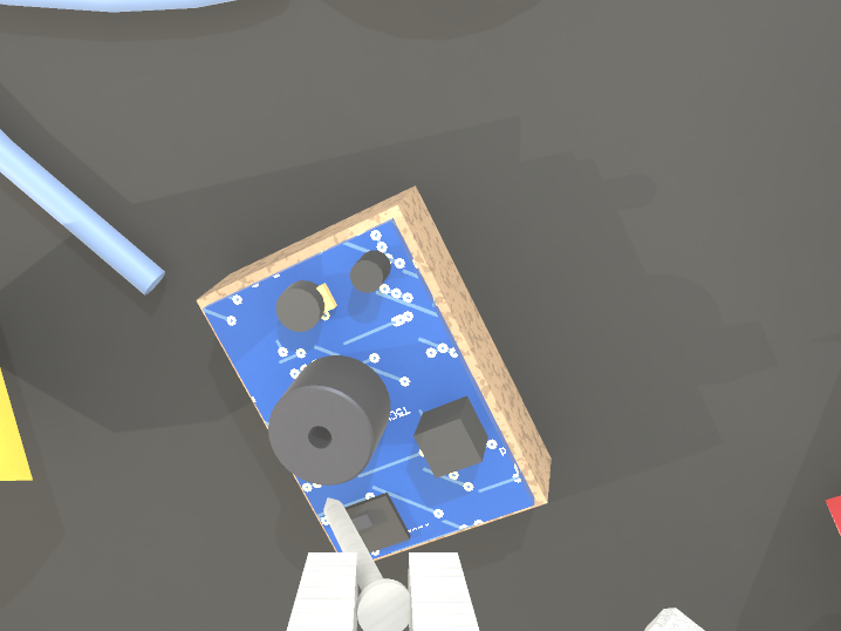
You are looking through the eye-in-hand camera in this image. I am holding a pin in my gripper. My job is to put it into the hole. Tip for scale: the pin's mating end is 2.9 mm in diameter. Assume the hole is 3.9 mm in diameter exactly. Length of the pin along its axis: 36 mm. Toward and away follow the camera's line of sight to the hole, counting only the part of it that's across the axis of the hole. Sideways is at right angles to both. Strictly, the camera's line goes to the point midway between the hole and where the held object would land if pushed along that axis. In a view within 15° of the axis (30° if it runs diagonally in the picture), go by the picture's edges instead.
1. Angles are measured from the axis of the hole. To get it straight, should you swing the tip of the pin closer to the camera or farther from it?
closer

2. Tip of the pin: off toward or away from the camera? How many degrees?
Away, 22°

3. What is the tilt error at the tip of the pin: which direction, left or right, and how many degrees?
Left, 18°

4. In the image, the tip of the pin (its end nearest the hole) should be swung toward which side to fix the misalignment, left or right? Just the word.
right

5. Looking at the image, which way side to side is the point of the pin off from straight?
Left

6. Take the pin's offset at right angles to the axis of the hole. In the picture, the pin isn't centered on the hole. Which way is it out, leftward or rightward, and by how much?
Rightward, 5.8 mm

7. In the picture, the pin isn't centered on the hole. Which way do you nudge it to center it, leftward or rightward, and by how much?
Leftward, 5.8 mm

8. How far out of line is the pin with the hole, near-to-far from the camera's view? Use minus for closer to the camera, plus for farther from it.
+2.3 mm
